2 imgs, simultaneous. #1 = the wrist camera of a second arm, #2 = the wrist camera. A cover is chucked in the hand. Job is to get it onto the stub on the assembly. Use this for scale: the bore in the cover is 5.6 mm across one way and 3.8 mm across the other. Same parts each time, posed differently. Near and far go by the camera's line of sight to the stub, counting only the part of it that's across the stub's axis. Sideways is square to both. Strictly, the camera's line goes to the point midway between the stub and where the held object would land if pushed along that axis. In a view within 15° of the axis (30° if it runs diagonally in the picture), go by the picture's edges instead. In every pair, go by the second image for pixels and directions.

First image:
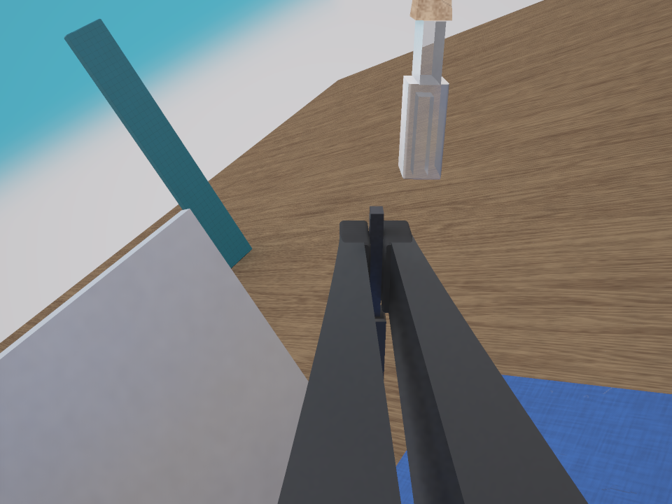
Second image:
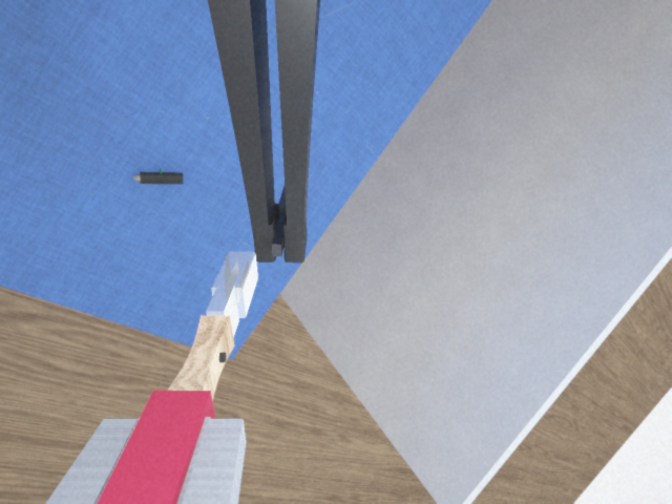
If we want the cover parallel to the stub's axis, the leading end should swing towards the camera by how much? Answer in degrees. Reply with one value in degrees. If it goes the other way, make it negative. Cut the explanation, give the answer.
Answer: -1.0
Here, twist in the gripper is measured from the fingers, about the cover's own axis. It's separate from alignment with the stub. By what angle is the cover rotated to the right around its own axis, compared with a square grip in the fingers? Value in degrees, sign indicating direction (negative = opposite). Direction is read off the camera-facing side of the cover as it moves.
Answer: 0.0
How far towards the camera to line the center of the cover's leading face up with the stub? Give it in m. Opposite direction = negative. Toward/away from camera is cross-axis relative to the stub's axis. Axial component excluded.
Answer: +0.0043
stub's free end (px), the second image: (276, 250)
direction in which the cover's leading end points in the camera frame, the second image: [0.01, -0.47, 0.88]
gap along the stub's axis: 0.0101 m

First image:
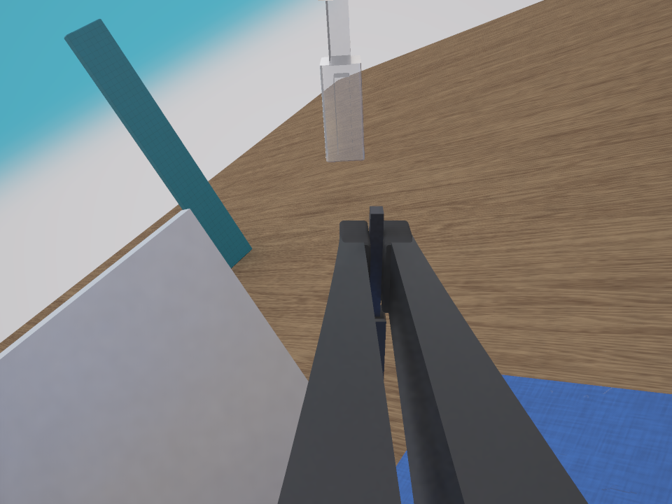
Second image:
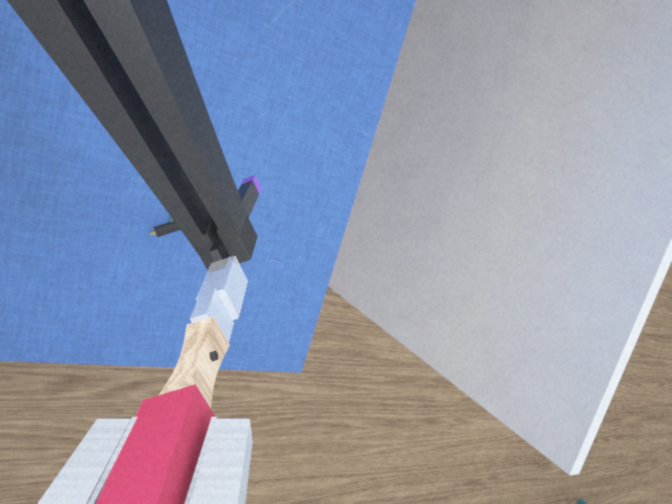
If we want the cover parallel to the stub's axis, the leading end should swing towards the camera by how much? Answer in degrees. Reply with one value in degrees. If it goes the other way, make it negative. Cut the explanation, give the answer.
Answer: +2.6
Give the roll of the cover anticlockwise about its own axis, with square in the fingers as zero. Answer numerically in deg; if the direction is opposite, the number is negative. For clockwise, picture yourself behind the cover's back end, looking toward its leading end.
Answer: +18.3
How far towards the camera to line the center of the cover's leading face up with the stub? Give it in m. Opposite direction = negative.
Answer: -0.0049
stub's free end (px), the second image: (216, 256)
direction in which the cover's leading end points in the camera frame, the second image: [-0.05, -0.44, 0.90]
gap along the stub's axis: 0.0147 m
